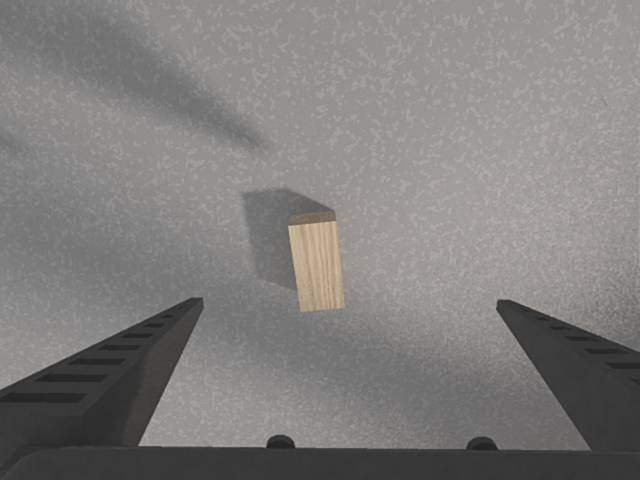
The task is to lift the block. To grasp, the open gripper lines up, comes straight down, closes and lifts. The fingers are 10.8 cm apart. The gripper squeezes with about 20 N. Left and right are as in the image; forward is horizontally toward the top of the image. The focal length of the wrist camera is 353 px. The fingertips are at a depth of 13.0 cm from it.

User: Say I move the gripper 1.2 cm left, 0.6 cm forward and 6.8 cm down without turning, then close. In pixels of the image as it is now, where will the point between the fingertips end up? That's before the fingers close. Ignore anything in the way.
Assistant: [318, 232]

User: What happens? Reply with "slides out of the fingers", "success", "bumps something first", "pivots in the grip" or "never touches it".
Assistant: success
